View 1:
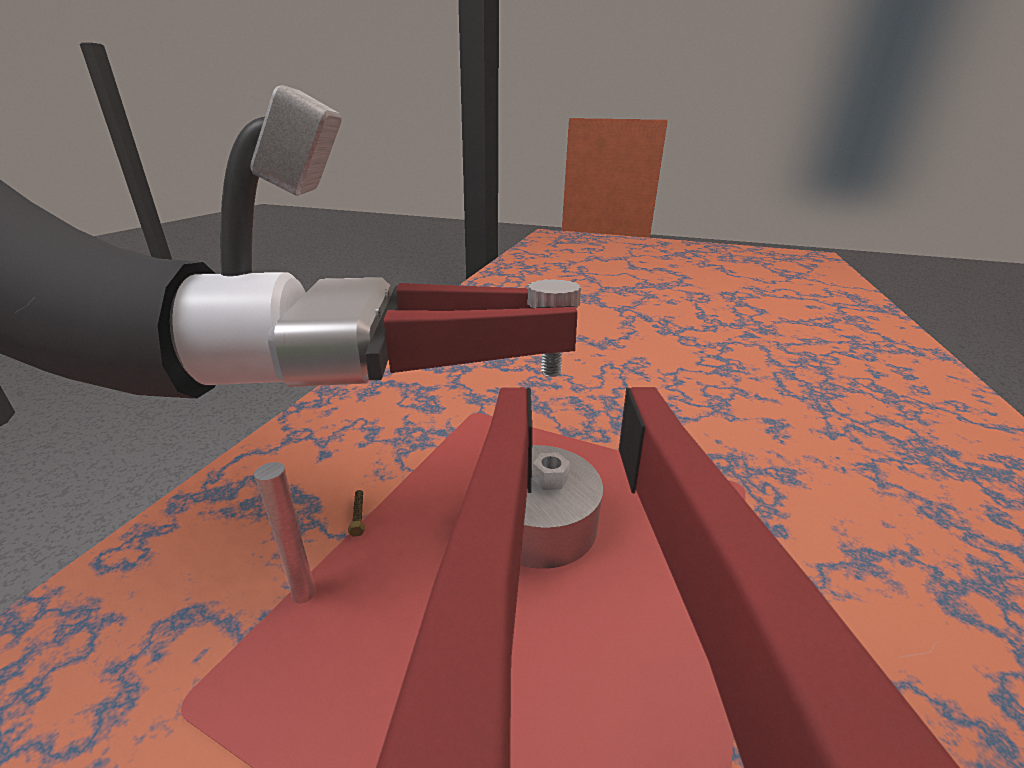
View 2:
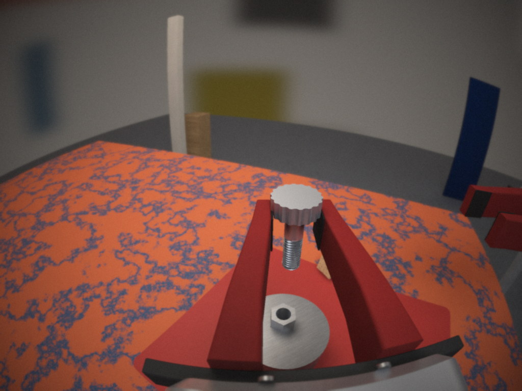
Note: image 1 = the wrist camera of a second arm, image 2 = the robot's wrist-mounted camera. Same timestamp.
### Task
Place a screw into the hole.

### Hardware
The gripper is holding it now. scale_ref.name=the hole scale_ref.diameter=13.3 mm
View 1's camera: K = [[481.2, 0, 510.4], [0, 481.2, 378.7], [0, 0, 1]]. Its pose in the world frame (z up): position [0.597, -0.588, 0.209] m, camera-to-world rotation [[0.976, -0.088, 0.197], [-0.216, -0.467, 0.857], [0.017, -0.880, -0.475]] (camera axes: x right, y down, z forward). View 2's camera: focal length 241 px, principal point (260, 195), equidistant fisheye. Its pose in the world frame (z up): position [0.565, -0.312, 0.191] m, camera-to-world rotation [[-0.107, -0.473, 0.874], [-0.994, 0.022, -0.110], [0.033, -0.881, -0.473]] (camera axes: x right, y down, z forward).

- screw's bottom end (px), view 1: (550, 373)
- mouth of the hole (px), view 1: (551, 462)
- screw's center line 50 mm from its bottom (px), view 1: (554, 290)
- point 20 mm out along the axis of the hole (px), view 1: (553, 437)
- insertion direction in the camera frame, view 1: [-0.02, 0.88, 0.48]
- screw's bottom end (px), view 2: (290, 264)
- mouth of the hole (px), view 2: (283, 313)
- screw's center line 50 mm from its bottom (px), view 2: (296, 199)
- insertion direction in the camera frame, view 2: [-0.03, 0.88, 0.47]
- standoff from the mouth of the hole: 65.1 mm
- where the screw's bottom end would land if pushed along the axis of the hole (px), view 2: (281, 317)
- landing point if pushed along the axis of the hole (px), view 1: (545, 461)
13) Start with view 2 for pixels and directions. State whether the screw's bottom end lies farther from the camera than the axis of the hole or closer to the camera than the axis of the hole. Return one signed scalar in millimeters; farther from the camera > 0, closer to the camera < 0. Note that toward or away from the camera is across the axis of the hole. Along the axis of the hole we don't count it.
-4.1
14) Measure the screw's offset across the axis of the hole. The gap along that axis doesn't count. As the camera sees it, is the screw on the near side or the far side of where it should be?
the near side
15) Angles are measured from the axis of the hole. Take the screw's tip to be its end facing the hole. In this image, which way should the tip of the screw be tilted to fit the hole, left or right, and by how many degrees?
Left, 2 degrees
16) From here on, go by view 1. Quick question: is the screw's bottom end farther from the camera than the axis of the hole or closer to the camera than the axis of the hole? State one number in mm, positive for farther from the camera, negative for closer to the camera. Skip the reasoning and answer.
0.7
